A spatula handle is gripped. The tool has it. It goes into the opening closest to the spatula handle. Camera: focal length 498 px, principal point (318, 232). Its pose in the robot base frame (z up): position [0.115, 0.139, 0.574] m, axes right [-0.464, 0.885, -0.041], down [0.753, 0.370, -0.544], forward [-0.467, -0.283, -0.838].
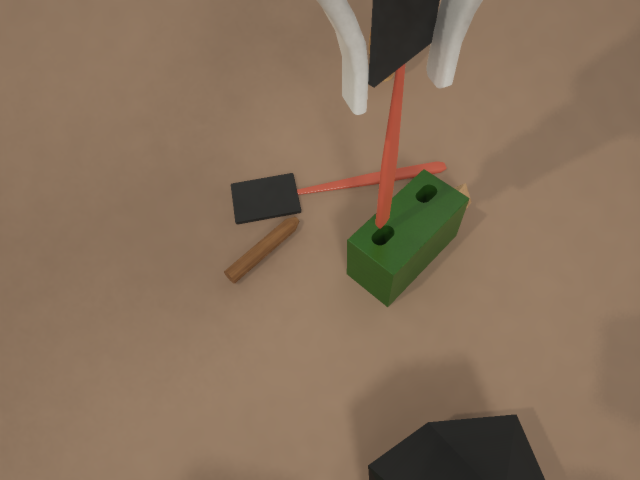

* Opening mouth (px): (383, 235)
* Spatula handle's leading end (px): (381, 224)
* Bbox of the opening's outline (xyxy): [371, 225, 394, 245]
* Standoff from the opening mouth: 6.4 mm
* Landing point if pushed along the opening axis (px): (381, 231)
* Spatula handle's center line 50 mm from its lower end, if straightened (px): (390, 155)
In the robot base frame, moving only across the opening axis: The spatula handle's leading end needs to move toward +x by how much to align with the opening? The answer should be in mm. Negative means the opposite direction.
1.3
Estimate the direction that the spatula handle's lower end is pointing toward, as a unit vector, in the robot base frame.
[0.00, 0.00, -1.00]
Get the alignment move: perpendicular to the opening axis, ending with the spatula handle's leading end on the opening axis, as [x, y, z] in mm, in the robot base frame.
[1.3, 1.7, 0.0]
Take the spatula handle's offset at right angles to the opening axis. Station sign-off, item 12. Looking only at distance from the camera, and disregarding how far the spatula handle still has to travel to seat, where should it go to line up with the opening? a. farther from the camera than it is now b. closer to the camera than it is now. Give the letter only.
b
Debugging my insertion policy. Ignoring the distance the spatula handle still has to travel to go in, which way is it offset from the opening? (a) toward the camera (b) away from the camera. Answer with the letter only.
b
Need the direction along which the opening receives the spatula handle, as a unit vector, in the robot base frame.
[0.00, 0.00, -1.00]
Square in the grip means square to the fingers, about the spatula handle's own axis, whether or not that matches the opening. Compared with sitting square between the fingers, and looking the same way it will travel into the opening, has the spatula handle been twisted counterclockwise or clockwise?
counterclockwise
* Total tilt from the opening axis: 0 degrees
